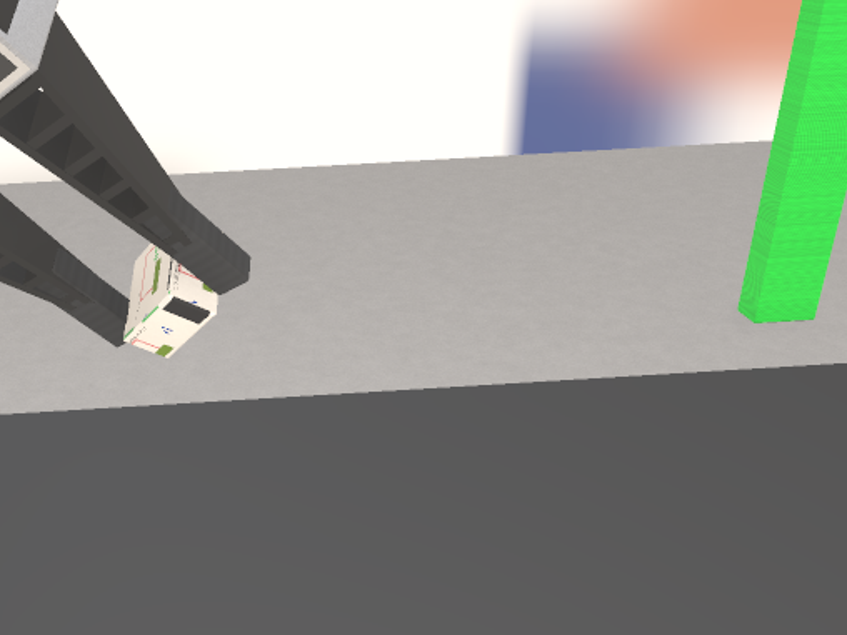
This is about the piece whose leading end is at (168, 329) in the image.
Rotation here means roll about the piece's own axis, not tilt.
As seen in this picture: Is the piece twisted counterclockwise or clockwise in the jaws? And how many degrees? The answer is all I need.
18° counterclockwise
